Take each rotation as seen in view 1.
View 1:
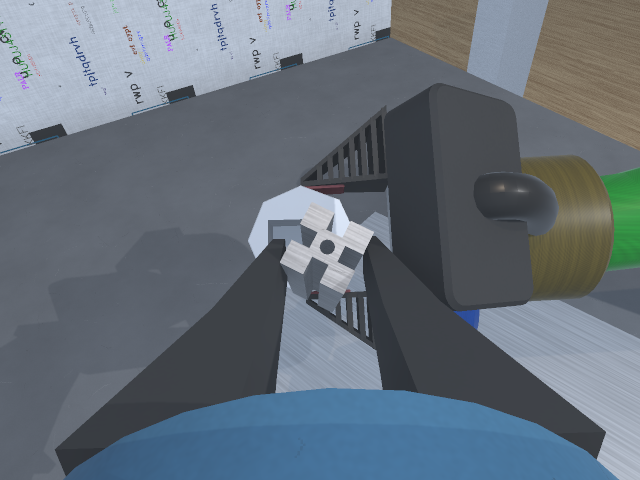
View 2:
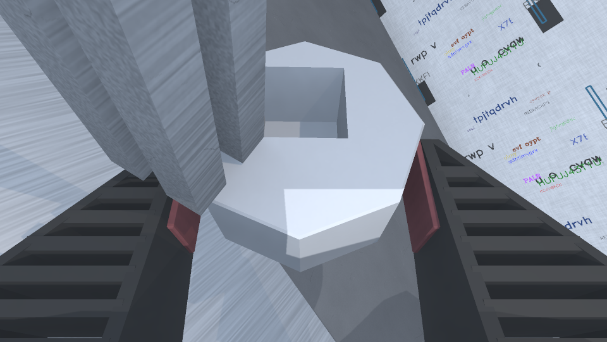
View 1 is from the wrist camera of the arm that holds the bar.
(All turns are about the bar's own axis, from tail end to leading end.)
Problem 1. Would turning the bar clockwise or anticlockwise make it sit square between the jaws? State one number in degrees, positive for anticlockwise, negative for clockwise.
28

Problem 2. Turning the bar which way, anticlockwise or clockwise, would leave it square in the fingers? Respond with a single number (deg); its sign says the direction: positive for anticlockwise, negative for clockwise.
28
